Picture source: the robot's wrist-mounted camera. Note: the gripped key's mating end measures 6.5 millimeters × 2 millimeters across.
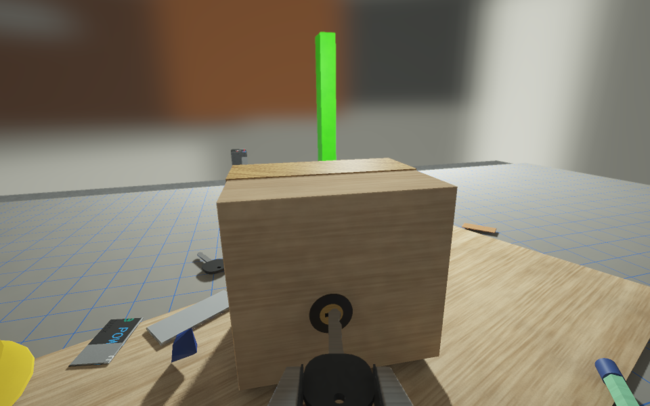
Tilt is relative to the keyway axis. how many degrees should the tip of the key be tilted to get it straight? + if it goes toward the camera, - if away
+3°

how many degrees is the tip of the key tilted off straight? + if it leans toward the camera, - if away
-3°

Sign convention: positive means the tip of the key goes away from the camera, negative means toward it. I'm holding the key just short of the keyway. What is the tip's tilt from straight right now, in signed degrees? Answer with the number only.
3

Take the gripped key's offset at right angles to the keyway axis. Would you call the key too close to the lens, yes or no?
Yes

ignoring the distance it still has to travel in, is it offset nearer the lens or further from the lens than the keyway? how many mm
nearer the lens, 7.9 mm

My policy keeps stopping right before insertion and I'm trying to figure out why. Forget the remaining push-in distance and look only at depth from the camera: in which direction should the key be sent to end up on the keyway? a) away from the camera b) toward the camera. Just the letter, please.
a

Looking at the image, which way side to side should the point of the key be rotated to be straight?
Left
